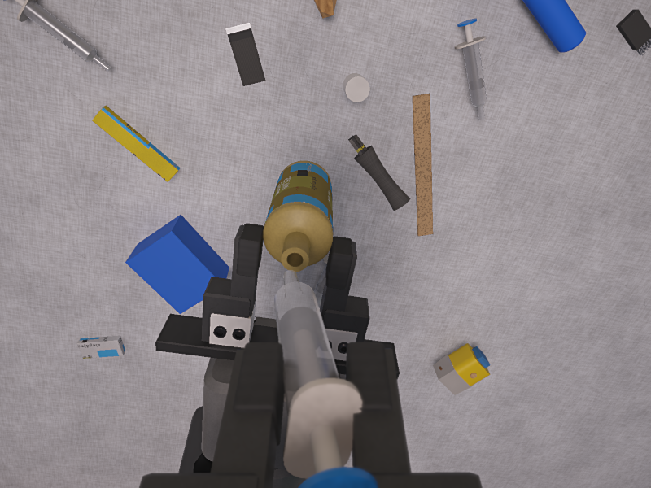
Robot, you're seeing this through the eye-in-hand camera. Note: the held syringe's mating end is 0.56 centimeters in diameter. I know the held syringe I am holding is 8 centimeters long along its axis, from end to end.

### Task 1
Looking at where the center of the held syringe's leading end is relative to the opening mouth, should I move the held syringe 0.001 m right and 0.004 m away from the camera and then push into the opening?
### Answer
No. Swing the held syringe's rear end 9° left and 5° away from the camera, pivoting on its leading end. Then make that move, and slide it straight in.
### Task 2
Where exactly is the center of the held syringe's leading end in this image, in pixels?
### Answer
[290, 275]
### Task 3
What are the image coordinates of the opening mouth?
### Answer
[294, 259]
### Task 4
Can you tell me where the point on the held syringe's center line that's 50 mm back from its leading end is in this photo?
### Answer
[311, 381]
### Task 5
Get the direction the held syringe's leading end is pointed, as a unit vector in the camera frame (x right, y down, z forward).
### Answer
[-0.17, -0.41, 0.90]
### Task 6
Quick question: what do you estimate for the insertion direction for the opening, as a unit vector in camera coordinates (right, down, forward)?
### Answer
[0.00, -0.47, 0.89]
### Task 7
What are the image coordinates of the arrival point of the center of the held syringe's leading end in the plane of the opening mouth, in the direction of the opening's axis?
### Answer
[293, 250]
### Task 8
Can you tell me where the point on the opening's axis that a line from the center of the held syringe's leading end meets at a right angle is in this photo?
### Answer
[291, 285]
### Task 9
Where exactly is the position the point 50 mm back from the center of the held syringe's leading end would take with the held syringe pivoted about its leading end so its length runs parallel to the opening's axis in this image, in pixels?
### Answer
[273, 393]
